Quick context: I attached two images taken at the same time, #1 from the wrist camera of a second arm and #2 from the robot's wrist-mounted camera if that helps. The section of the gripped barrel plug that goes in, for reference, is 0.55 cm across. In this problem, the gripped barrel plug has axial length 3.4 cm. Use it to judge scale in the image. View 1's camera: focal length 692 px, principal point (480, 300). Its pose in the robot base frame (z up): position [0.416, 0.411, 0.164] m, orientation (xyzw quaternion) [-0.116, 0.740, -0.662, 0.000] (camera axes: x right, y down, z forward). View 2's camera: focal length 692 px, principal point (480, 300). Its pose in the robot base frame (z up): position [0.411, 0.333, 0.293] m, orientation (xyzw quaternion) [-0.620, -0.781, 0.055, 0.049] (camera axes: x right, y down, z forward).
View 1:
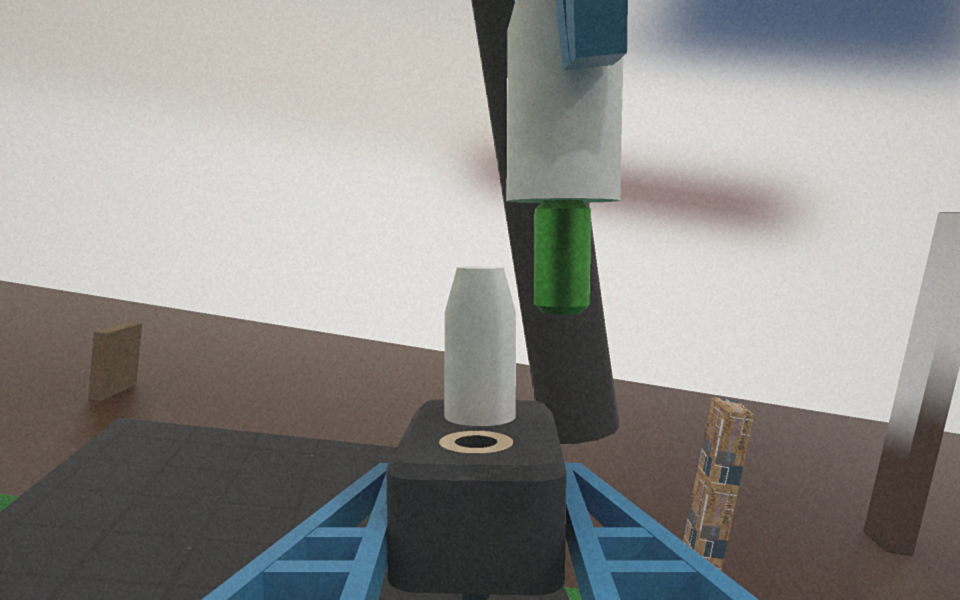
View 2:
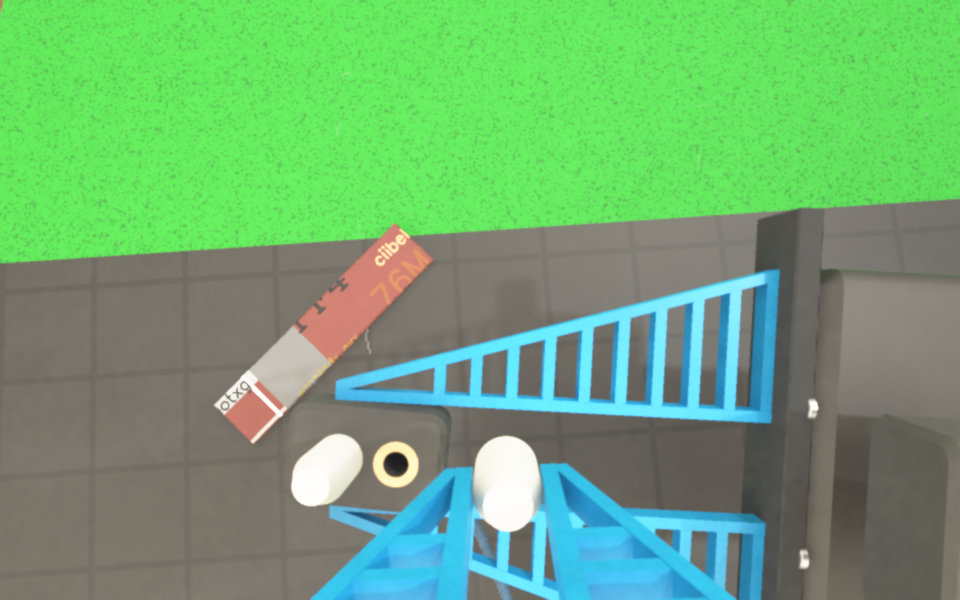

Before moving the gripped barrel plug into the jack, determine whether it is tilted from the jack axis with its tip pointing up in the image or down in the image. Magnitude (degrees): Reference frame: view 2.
0°
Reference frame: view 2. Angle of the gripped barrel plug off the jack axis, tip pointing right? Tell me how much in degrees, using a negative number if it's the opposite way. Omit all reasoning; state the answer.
0
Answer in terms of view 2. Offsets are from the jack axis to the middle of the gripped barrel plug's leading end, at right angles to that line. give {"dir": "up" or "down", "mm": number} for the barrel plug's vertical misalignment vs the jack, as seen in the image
{"dir": "up", "mm": 7.3}
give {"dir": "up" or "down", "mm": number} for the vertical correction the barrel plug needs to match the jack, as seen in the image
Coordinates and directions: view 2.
{"dir": "down", "mm": 7.3}
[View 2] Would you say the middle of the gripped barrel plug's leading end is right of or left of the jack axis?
right
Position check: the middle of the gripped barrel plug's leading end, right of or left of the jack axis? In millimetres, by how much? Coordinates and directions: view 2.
24.5 mm right
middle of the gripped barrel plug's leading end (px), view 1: (561, 312)
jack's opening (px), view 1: (476, 441)
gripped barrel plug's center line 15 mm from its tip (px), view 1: (563, 159)
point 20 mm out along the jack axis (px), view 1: (476, 296)
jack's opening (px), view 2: (395, 464)
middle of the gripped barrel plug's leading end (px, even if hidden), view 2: (505, 453)
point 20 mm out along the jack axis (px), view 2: (380, 489)
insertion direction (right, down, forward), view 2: [0.03, 0.00, 1.00]
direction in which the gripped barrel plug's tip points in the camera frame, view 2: [0.03, 0.00, 1.00]
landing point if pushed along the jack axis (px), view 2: (504, 432)
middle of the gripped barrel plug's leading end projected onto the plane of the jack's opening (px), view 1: (558, 512)
